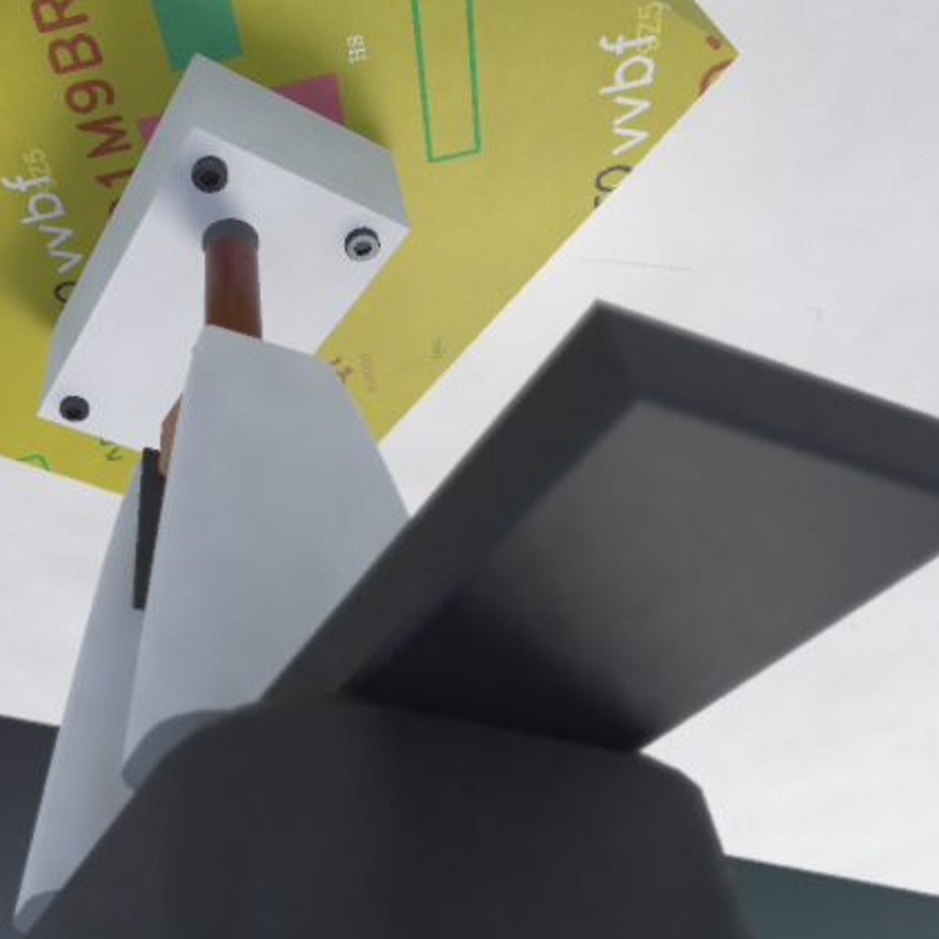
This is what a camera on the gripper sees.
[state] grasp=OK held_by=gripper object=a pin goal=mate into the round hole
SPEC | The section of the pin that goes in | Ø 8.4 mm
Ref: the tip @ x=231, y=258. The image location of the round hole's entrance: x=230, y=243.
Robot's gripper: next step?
It's lined up and straight, so guide it straight in.
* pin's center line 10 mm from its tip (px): x=232, y=297
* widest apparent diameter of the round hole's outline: 58 px
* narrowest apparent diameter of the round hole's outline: 49 px
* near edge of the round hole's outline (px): x=229, y=218
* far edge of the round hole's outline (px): x=230, y=267
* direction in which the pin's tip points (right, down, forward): [0.00, -0.72, 0.69]
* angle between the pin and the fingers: 0 degrees
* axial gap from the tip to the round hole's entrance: 3.5 mm
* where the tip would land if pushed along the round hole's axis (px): x=230, y=245
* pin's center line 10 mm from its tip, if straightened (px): x=232, y=298
